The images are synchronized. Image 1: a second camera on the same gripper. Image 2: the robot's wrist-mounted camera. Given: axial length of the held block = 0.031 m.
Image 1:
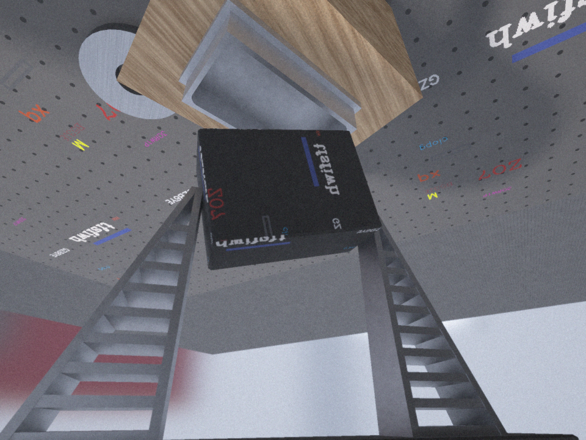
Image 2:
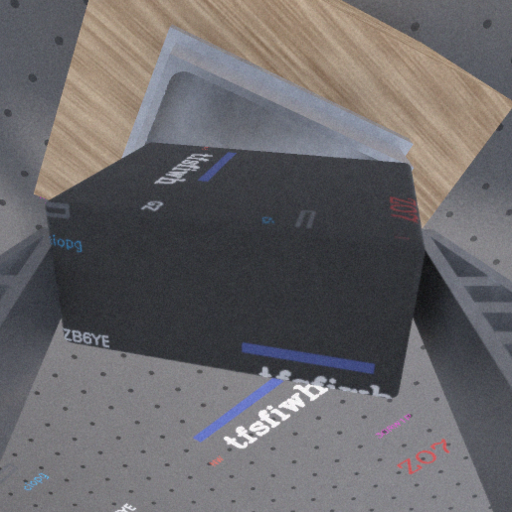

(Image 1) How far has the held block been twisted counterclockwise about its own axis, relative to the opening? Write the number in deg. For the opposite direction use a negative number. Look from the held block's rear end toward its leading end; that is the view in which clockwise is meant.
25
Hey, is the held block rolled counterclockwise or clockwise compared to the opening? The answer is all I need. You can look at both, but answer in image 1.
counterclockwise
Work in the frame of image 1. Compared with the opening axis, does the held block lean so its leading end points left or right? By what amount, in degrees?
left, 13 deg
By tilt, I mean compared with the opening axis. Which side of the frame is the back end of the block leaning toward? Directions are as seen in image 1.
Right
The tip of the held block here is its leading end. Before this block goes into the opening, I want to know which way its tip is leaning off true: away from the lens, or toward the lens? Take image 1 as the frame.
Toward the lens
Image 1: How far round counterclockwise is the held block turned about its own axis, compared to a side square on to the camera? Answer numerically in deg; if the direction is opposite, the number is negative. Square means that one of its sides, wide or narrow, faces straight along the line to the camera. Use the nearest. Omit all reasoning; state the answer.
-21
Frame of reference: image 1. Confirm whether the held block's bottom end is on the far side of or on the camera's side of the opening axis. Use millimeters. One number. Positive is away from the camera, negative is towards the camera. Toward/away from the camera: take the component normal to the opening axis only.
0.4
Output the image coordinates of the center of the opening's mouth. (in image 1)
[273, 115]
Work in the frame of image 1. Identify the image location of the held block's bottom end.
[272, 150]
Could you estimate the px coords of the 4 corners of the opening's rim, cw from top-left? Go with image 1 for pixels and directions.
[229, 39], [350, 129], [303, 166], [188, 100]
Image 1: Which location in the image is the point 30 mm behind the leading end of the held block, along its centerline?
[293, 244]
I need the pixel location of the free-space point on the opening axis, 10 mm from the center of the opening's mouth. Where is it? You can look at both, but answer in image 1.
[272, 137]
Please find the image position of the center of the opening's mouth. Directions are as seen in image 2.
[265, 176]
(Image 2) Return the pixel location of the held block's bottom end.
[269, 210]
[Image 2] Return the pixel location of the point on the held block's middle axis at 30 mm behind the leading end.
[221, 295]
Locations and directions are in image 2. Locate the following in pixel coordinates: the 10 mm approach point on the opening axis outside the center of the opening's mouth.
[268, 199]
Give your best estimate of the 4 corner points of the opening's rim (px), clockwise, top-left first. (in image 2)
[175, 65], [402, 171], [338, 265], [130, 181]
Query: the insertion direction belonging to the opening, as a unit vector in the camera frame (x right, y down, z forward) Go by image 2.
[0.00, -0.52, 0.85]
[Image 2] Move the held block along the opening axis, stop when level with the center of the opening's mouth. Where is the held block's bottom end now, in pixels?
[265, 174]
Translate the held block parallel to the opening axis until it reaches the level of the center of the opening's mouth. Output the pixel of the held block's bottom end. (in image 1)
[273, 116]
